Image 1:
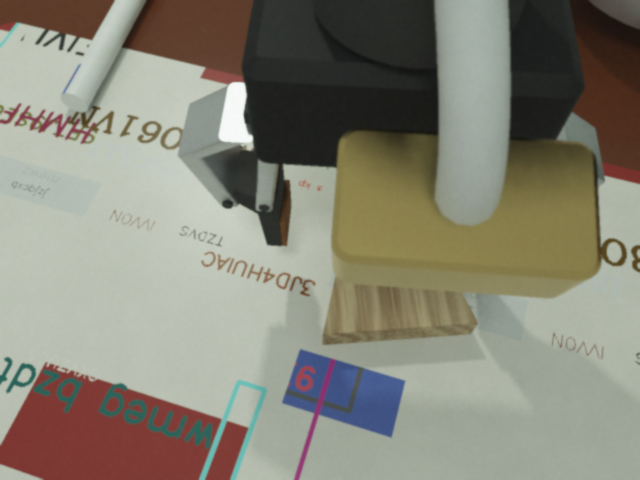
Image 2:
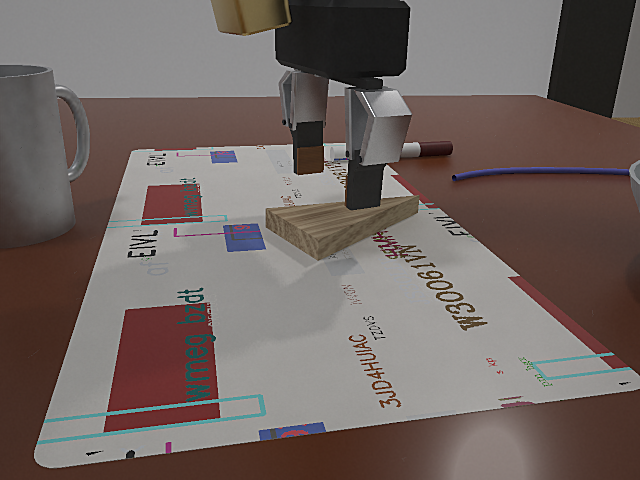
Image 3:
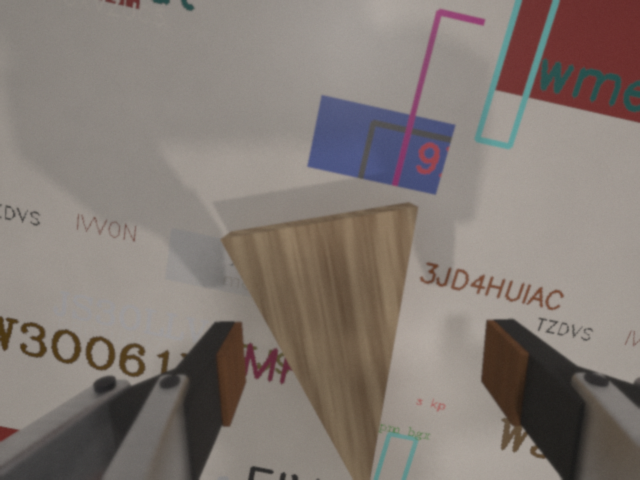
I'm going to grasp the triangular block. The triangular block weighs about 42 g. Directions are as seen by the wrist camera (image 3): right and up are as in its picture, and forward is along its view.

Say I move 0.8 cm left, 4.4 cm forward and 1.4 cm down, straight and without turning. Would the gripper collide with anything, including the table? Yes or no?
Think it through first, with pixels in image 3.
Path of the gripper's tip: (362, 351) to (335, 352)
Height above the table: 3.2 cm to -0.8 cm
After 3.8 cm, a finger hits the table at (433, 328).
Answer: Yes

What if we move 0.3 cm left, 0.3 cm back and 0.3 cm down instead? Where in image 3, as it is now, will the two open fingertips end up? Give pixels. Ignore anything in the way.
(232, 364) and (477, 363)

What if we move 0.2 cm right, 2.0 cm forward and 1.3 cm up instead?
(259, 302) and (463, 300)

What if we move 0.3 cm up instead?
(244, 342) and (482, 340)

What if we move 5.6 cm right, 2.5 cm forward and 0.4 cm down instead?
(394, 343) and (593, 341)
